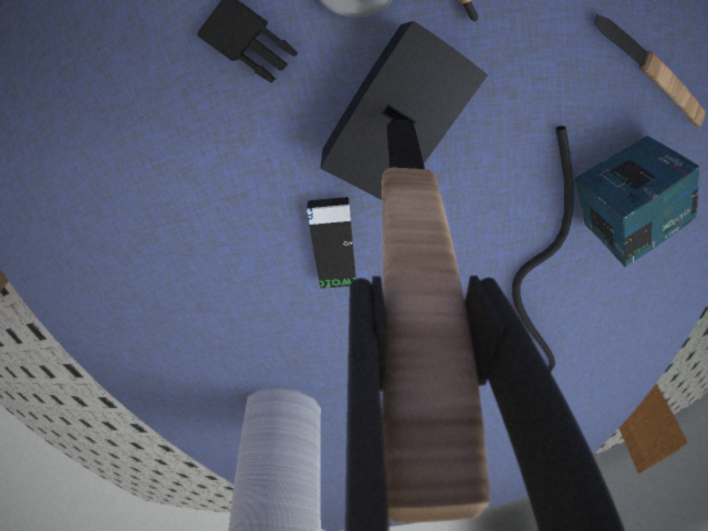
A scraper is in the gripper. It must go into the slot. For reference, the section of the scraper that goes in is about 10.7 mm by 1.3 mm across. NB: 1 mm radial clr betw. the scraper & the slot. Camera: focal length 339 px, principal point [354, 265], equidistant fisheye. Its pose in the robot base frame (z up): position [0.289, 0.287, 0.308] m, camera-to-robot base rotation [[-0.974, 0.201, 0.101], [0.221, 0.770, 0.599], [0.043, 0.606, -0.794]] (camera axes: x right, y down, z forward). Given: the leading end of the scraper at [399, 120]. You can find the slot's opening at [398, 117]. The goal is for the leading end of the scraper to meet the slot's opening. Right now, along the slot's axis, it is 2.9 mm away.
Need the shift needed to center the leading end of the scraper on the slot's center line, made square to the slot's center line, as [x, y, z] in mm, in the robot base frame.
[-0.3, -0.3, 0.0]

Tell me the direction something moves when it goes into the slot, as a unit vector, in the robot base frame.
[0.00, 0.00, -1.00]

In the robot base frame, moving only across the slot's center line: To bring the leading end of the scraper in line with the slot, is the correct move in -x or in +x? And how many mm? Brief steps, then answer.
Move right ≈ 0.3 mm, along [-0.98, 0.22, 0.00]
Move down in the image ≈ -0.4 mm, along [0.22, 0.98, 0.00]
x: 0.3 × -0.98 + -0.4 × 0.22 = -0.4 mm
=> 0.4 mm -x

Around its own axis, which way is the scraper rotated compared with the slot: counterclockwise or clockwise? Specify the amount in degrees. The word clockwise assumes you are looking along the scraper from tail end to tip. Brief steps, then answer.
Across its tip, its midline runs from [392, 119] to [406, 120]
Matched to the slot, that would run from [393, 116] to [405, 123]
So it's rolled about 31° counterclockwise
=> 31° counterclockwise

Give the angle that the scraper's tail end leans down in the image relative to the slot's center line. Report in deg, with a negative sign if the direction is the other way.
9

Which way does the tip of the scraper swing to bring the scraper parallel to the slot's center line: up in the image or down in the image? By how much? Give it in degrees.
9° down

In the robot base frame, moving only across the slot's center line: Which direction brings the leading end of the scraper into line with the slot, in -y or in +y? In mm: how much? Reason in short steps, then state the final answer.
Move right ≈ 0.3 mm, along [-0.98, 0.22, 0.00]
Move down in the image ≈ -0.4 mm, along [0.22, 0.98, 0.00]
y: 0.3 × 0.22 + -0.4 × 0.98 = -0.3 mm
=> 0.3 mm -y

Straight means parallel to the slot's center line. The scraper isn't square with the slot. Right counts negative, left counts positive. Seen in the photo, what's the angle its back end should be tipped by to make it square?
-6°

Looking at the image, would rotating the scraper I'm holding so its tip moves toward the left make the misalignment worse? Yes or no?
No

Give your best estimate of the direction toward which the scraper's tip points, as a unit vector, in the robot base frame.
[-0.13, -0.12, -0.98]
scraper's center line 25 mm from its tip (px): [403, 146]
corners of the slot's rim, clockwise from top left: [388, 106], [413, 122], [409, 128], [383, 113]
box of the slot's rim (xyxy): [383, 106, 413, 128]
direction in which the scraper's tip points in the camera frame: [0.06, -0.72, 0.69]
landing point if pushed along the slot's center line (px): [398, 118]
